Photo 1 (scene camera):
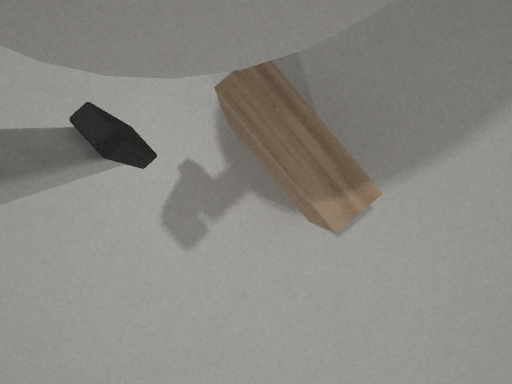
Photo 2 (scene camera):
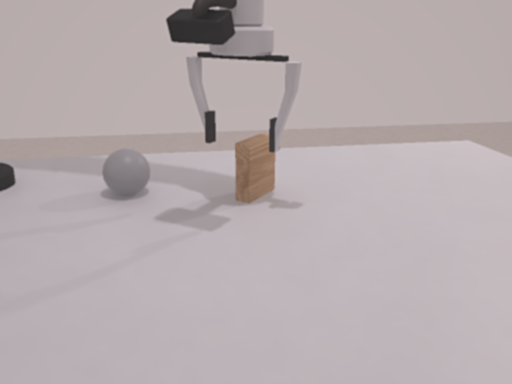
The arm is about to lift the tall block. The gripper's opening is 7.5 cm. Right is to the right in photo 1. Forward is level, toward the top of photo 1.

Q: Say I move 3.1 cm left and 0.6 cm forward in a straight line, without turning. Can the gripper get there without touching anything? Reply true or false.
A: true
